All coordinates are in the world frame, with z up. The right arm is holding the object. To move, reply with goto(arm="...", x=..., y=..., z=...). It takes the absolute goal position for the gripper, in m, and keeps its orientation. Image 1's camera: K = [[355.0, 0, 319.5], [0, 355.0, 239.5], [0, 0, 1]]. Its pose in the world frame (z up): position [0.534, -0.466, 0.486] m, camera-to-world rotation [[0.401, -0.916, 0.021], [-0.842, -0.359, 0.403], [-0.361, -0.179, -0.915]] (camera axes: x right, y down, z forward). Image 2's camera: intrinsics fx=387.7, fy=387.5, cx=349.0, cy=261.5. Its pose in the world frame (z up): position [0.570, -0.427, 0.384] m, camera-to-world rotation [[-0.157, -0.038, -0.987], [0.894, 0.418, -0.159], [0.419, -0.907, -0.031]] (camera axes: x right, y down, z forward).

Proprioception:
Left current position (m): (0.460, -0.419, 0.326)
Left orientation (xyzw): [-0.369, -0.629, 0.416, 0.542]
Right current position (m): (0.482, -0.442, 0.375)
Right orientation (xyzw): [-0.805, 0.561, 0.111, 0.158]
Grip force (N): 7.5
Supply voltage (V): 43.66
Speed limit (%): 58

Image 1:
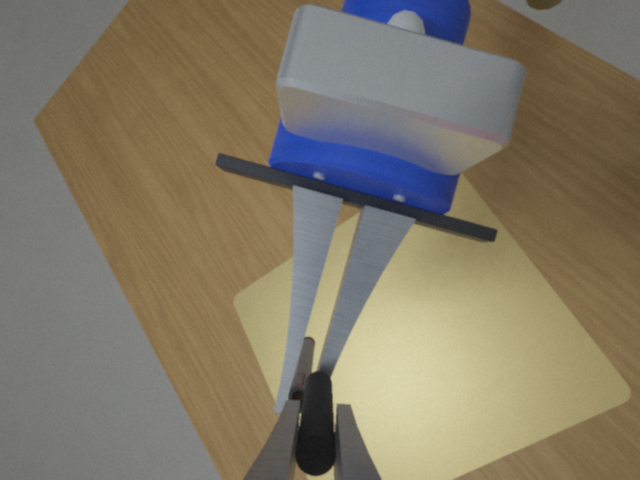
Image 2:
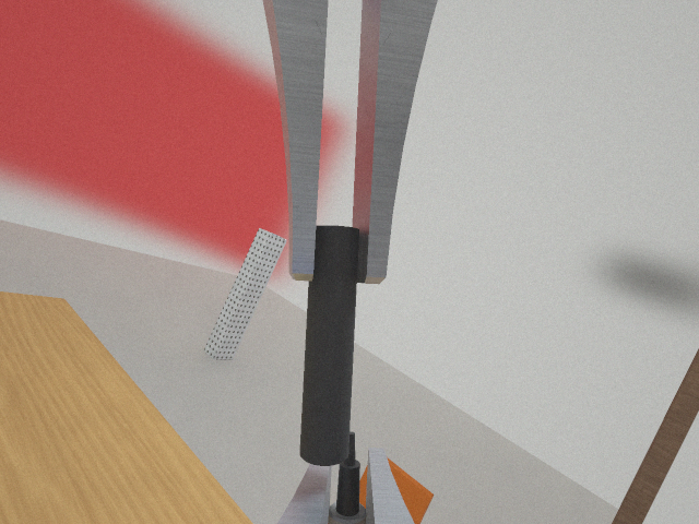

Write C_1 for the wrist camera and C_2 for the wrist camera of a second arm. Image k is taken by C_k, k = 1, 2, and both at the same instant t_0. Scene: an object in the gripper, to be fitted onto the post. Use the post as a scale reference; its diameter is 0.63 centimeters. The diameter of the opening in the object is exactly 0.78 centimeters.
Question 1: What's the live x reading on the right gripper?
0.482 m
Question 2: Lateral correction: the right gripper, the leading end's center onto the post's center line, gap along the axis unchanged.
goto(arm="right", x=0.465, y=-0.439, z=0.376)
